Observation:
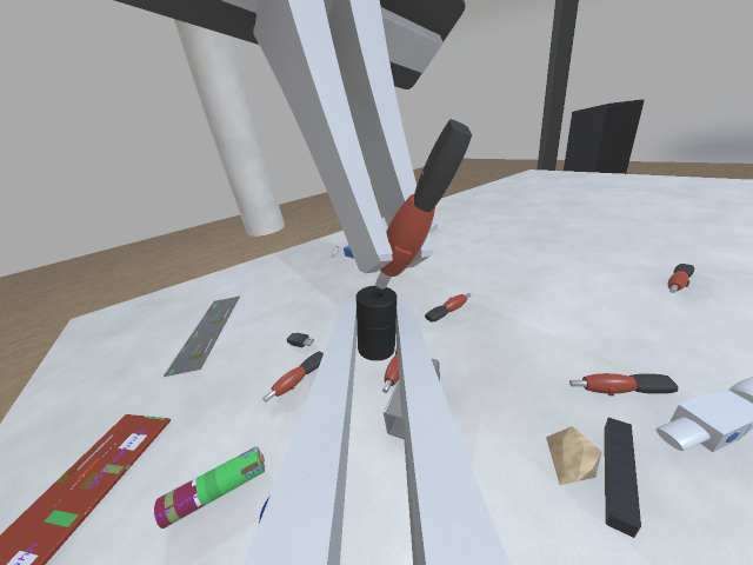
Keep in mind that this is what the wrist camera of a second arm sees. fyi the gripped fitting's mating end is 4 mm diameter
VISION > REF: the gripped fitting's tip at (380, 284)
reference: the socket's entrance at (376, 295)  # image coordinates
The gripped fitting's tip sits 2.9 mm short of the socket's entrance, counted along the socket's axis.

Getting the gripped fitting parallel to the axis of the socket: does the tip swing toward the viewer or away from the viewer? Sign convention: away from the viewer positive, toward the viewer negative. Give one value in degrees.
-15

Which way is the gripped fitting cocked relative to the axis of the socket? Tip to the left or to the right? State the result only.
Left

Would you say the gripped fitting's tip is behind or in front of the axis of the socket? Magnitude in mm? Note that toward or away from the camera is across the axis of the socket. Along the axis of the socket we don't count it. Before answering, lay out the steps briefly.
Tip at (380, 284), socket at (376, 295)
Gap along the axis ≈ 2.9 mm
Pushed straight in, it lands at (380, 291)
Its miss has a component of 3.1 px away from the viewer
Scale that way ≈ 1.48 px/mm
Offset = 3.1 / 1.48 = 2.1 mm
So: Behind, 2.1 mm

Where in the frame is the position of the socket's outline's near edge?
(376, 298)

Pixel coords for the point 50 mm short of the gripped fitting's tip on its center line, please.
(453, 140)

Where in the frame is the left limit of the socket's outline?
(369, 294)

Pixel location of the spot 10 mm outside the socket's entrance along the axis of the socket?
(376, 268)
